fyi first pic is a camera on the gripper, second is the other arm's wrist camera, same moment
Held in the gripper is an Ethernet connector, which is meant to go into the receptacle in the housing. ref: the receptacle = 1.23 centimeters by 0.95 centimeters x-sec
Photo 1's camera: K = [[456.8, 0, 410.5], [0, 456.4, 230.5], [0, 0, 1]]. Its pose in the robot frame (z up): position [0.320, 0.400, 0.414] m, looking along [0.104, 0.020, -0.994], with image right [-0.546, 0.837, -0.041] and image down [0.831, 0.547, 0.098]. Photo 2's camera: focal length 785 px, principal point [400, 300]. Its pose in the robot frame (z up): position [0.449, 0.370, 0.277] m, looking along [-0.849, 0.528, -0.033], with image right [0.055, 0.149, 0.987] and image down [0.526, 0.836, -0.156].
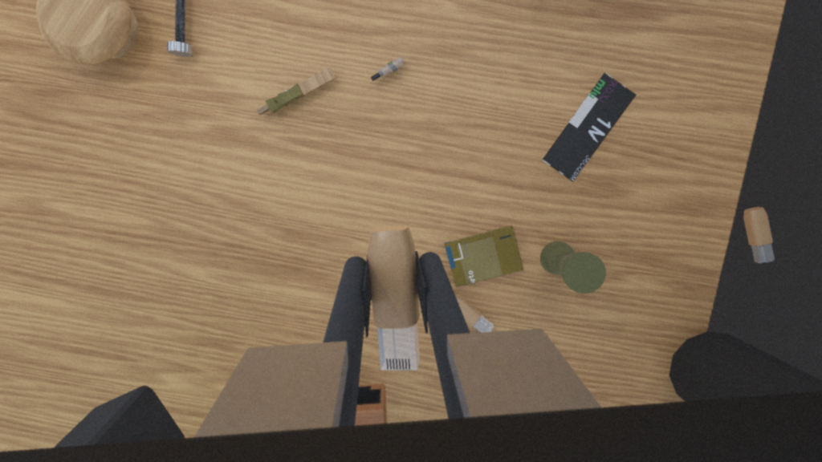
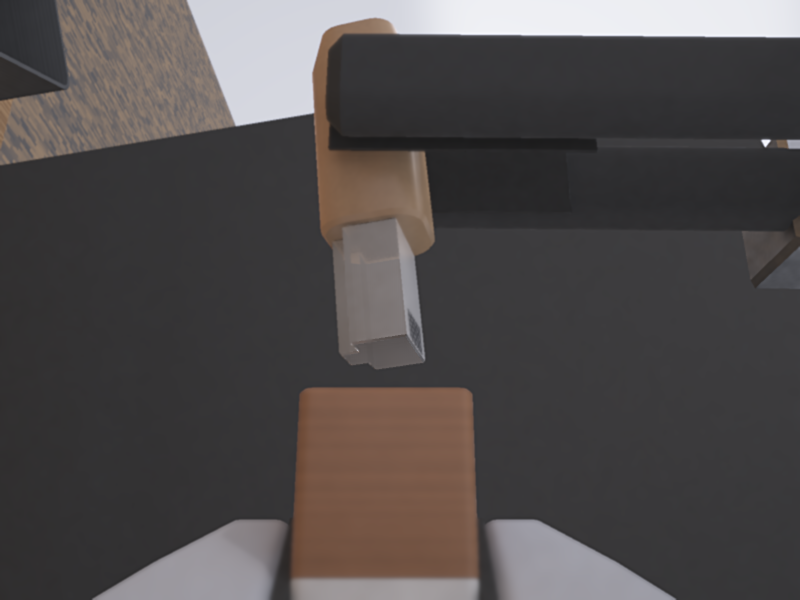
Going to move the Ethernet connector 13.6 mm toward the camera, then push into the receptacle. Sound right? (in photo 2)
No. Tilt the Ethernet connector's rear end 5.1° right, pivoting on its tip. Roll it 11.9° counterclockwise, as seen from its rear end. Then make that move, and push it straight in.
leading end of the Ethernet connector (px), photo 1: [400, 366]
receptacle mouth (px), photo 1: [360, 397]
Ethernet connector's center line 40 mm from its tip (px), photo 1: [391, 243]
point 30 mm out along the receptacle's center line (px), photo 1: [353, 311]
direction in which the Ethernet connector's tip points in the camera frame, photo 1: [0.07, 0.99, 0.14]
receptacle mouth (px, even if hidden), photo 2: [387, 409]
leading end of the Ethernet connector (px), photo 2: [389, 354]
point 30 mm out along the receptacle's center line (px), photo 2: [388, 148]
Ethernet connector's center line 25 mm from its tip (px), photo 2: [373, 171]
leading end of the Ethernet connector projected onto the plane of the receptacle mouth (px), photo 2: [389, 439]
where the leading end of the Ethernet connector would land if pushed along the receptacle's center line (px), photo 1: [402, 394]
